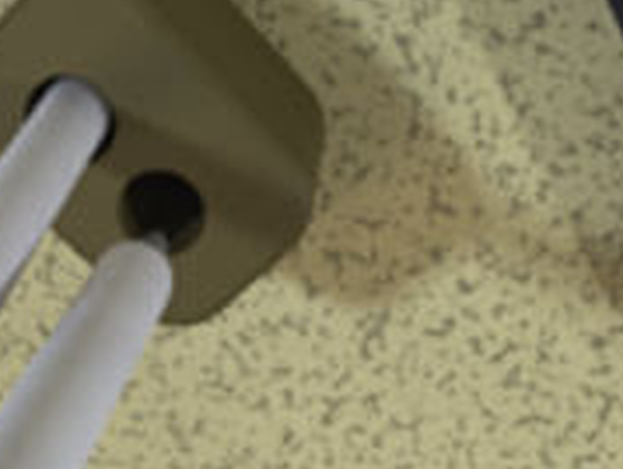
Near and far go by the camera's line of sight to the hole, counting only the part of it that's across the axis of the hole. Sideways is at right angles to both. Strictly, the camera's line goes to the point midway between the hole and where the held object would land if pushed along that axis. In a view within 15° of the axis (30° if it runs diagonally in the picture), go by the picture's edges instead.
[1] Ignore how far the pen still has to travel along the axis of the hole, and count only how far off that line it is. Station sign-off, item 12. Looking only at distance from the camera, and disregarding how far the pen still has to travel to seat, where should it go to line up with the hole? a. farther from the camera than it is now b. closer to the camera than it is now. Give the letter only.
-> a
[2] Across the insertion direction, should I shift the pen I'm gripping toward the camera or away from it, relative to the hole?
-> I should shift it away from the camera.
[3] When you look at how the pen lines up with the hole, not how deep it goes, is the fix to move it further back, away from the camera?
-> Yes
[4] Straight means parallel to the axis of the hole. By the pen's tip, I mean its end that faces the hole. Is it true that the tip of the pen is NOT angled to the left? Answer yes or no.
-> yes
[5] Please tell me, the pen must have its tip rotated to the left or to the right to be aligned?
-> To the left.
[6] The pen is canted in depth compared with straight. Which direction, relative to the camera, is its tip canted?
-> Away from the camera
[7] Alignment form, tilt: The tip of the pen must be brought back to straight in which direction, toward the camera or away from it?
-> The tip must be brought back 4° toward the camera.
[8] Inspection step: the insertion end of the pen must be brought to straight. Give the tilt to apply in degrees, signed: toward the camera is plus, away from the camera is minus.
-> 4°
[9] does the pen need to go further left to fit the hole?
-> yes
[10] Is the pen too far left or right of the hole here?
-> right
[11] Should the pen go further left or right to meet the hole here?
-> left
